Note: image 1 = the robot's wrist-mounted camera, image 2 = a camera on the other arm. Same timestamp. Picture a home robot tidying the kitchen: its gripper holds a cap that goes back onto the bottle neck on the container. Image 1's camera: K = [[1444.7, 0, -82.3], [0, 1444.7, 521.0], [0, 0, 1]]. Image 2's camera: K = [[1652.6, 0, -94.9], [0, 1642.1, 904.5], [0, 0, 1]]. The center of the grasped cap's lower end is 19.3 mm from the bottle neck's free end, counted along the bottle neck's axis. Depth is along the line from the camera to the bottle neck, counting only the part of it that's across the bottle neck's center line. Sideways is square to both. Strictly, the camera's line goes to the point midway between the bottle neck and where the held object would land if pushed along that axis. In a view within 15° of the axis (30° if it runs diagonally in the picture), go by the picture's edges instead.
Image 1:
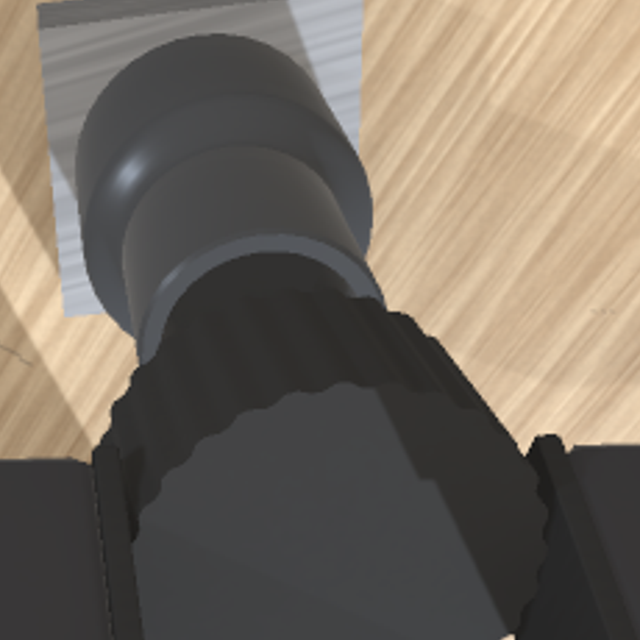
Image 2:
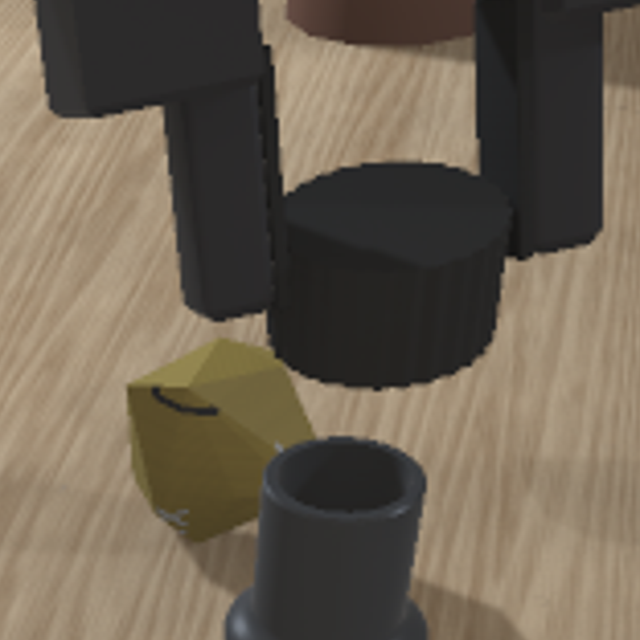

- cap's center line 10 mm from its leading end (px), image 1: [318, 539]
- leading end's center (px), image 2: [379, 330]
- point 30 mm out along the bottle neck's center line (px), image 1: [333, 564]

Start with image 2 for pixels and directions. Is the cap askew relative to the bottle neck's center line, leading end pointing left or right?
right
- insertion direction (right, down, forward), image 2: [0.08, 0.70, 0.71]
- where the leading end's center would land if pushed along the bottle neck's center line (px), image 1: [243, 334]
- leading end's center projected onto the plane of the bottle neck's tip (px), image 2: [359, 478]
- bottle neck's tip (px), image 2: [344, 476]
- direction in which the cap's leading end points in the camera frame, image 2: [0.14, 0.66, 0.74]

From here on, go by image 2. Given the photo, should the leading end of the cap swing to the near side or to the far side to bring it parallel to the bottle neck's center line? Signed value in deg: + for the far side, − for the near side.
-3
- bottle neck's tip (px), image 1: [262, 346]

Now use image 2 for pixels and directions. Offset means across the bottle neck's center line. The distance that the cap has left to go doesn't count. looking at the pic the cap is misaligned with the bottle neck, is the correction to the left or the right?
to the left

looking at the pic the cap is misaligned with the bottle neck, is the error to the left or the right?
to the right
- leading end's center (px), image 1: [282, 461]
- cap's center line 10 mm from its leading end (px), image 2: [386, 246]
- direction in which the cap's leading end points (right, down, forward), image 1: [-0.01, -0.52, 0.85]

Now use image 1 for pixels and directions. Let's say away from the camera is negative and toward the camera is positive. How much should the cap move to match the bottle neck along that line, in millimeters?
-1.5 mm

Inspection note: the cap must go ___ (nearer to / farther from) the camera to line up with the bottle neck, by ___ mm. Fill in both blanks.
Farther from, 1.5 mm
